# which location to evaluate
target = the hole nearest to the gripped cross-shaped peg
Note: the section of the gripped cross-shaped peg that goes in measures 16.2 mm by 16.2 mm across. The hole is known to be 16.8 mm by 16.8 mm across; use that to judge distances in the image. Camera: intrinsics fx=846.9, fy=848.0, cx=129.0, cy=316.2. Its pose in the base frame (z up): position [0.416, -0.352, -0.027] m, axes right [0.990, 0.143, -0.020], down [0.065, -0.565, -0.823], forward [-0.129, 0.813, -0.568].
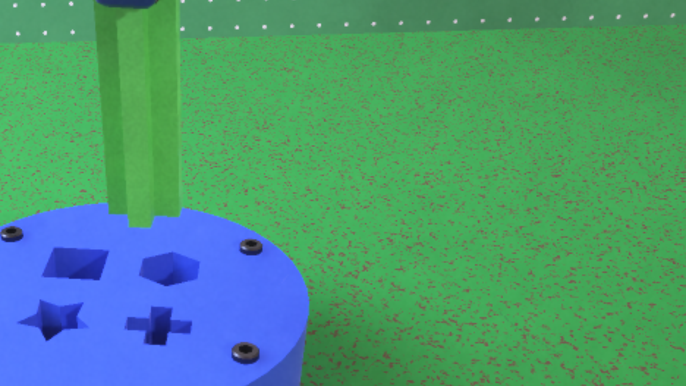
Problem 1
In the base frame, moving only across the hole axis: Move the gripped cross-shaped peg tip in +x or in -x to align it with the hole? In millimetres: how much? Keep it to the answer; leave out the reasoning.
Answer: 2.4 mm +x
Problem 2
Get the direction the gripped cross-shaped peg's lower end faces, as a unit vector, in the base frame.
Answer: [0.03, 0.01, -1.00]
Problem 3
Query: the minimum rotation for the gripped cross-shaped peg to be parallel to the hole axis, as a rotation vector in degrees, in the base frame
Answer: [0, 2, 0]
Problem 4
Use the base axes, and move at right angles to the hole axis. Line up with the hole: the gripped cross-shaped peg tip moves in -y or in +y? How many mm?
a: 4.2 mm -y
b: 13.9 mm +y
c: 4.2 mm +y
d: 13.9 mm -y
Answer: c
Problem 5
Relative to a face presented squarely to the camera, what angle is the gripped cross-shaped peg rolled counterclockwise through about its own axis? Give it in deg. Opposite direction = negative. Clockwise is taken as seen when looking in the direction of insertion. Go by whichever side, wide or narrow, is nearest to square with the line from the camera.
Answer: -10.6
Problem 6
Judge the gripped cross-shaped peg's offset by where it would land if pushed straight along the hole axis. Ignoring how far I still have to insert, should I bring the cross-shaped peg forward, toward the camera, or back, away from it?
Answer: I should bring it back.
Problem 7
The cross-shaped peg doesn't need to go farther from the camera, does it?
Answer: Yes, it does.
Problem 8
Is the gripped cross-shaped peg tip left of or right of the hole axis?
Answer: Left
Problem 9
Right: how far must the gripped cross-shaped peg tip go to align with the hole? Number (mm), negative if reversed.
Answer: +2.9
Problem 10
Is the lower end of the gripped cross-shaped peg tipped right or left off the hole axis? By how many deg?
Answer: 1.7° right
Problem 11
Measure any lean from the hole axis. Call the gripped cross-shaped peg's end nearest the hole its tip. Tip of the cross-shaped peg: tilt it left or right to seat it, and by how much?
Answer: Left by 1.7°
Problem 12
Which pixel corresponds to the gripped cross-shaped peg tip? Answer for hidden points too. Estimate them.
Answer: (145, 210)
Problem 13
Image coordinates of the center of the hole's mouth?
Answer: (158, 325)
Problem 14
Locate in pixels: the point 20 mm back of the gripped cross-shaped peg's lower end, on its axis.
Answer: (142, 127)
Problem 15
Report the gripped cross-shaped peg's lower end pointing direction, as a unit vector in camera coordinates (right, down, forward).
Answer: [0.05, 0.82, 0.57]
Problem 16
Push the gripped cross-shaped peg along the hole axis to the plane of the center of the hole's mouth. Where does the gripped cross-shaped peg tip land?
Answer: (147, 334)
